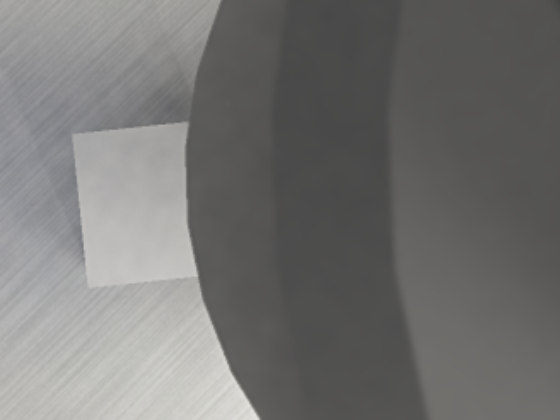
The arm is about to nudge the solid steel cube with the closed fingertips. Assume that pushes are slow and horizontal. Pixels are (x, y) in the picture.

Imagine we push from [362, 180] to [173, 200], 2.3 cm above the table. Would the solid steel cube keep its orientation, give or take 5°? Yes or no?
Yes

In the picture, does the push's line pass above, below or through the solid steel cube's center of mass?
Through it

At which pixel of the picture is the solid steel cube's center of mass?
[152, 200]

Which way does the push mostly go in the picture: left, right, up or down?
left
